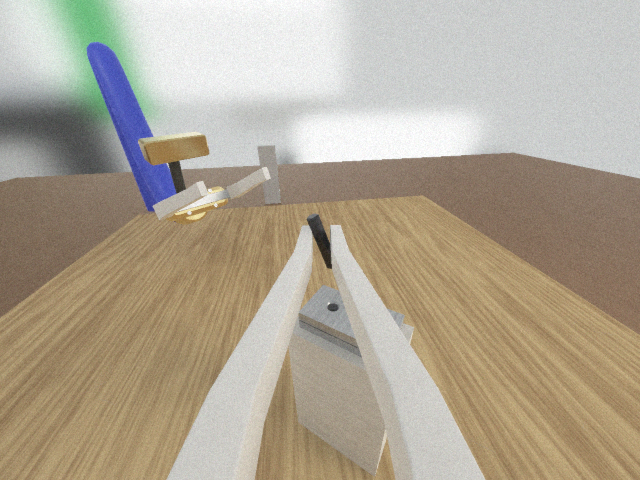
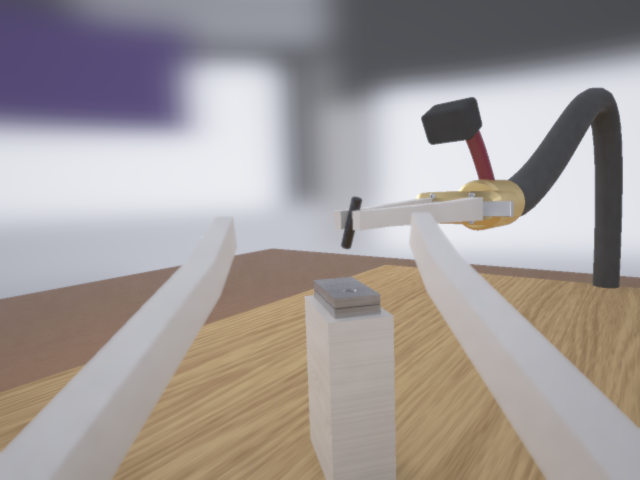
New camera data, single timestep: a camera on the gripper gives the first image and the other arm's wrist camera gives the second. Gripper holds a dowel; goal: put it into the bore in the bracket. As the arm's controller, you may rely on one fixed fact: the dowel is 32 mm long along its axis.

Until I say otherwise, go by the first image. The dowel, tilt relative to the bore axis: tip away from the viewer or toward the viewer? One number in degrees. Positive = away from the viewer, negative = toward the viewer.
+1
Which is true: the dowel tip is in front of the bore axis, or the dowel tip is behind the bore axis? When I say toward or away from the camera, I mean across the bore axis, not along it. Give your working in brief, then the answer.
The first image: tip at (332, 265), bore at (333, 306)
The second image: tip at (345, 247), bore at (349, 290)
Let g be the gap along the axis, d the offset away from the first image's camera, and s the offset to the right in the first image
s ≈ -0.4 mm
In the first image it looks 21.9 mm out along the axis: 0.71 g + 0.7 d = 21.9
In the second image it looks 26.4 mm out along the axis: 0.97 g - 0.17 d + 0.17 s = 26.4
Solving: g = 27.8 mm, d = 3.1 mm
=> Behind
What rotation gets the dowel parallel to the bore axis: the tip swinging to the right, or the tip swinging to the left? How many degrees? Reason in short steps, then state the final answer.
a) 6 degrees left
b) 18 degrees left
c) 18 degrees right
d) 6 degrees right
Tip at (332, 265)
30 mm back along its center line: (313, 220)
If it were straight, that would be at (332, 216)
The difference has a component of 18.8 px to the left
At about 1.99 px/mm, that's 18.8 / 1.99 = 9.4 mm
Its upper end leans asin(9.4 / 30) = 18° that way, so its tip points to the right
=> b
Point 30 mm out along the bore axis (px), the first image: (333, 265)
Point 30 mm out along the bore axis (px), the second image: (348, 243)
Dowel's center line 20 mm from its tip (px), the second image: (352, 217)
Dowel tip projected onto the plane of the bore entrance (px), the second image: (346, 291)
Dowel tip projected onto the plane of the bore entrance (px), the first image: (332, 302)
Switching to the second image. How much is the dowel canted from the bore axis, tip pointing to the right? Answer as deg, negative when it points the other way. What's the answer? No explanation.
-14
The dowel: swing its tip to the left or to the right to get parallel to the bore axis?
Right
